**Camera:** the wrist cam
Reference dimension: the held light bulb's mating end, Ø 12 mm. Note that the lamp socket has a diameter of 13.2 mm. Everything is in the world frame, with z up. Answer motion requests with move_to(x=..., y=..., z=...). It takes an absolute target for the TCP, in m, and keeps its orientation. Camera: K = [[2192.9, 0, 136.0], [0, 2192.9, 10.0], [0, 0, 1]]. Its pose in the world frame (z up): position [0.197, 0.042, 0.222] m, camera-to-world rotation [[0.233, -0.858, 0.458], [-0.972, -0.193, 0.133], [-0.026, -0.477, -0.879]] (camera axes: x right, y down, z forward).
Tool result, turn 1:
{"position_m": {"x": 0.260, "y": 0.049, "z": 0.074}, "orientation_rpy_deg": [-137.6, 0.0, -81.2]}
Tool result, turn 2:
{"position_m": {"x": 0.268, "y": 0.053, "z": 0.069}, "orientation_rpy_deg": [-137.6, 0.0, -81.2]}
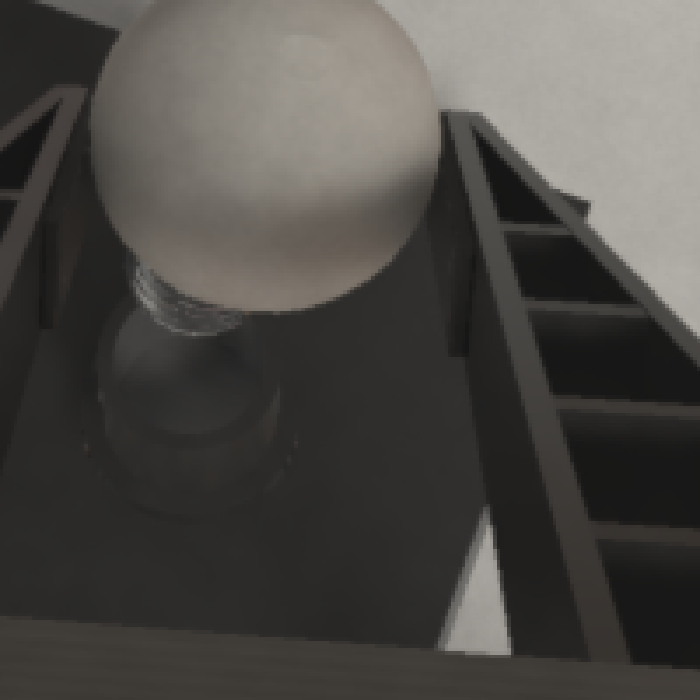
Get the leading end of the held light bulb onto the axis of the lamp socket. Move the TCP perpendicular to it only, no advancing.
move_to(x=0.264, y=0.052, z=0.069)
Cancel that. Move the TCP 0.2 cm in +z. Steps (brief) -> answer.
Now at {"x": 0.268, "y": 0.053, "z": 0.069}
Move by {"x": 0.000, "y": 0.000, "z": 0.002}
x: 0.268 + 0.000 = 0.268
y: 0.053 + 0.000 = 0.053
z: 0.069 + 0.002 = 0.071
Answer: move_to(x=0.268, y=0.053, z=0.071)
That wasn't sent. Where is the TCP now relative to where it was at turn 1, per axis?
{"x": 0.008, "y": 0.004, "z": -0.005}
